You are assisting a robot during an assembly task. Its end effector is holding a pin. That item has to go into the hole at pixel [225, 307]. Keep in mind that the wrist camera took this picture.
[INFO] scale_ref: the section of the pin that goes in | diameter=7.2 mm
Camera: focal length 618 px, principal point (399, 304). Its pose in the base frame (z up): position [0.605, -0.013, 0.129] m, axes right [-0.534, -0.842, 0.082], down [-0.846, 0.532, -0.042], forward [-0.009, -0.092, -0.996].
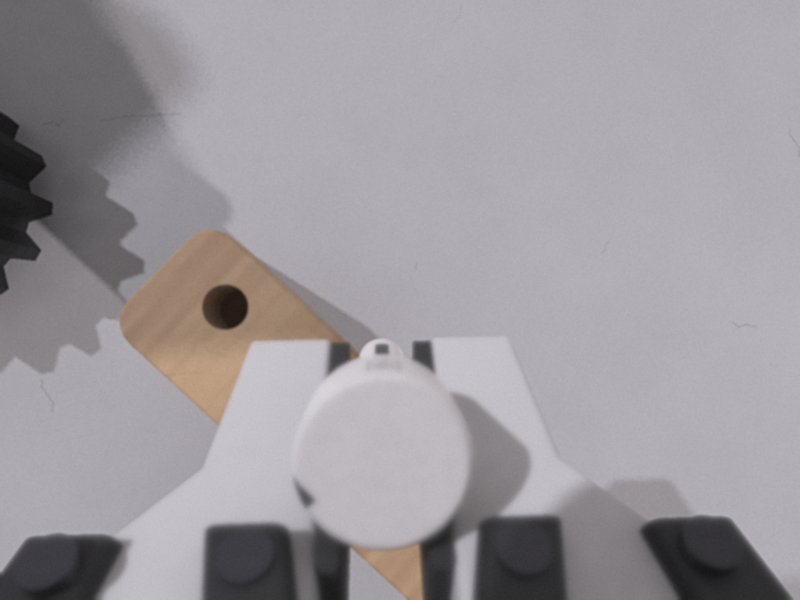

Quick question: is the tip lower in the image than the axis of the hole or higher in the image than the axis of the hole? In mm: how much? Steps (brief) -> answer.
Tip at (381, 360), hole at (225, 307)
Gap along the axis ≈ 1.5 mm
Pushed straight in, it lands at (381, 360)
Its miss has a component of 53.4 px toward the bottom of the picture
Scale that way ≈ 6.19 px/mm
Offset = 53.4 / 6.19 = 8.6 mm
Answer: 8.6 mm lower
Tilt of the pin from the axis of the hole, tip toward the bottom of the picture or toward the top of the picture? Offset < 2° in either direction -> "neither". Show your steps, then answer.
Tip at (381, 360)
50 mm back along its center line: (383, 461)
If it were straight, that would be at (415, 392)
The difference has a component of 70.0 px toward the bottom of the picture
At about 12.59 px/mm, that's 70.0 / 12.59 = 5.6 mm
Its back end leans asin(5.6 / 50) = 6° that way, so its tip points toward the top of the picture
Answer: Up
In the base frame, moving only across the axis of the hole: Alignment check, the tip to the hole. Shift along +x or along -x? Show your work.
Move right ≈ -25.0 mm, along [-0.54, -0.84, 0.00]
Move toward the bottom of the picture ≈ -8.6 mm, along [-0.84, 0.54, 0.00]
x: -25.0 × -0.54 + -8.6 × -0.84 = 20.7 mm
Answer: +x
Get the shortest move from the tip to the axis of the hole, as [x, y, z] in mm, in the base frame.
[20.7, 16.5, 0.0]
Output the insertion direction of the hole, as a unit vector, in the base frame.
[0.00, 0.00, -1.00]
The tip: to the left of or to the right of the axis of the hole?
Right
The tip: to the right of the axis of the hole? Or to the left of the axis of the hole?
Right
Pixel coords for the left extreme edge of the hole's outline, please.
(201, 307)
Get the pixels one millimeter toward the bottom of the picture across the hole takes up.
6.2
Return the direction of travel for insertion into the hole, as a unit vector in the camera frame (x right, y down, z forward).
[-0.08, 0.04, 1.00]
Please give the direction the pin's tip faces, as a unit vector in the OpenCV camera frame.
[-0.03, -0.07, 1.00]
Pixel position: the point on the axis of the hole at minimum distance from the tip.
(223, 306)
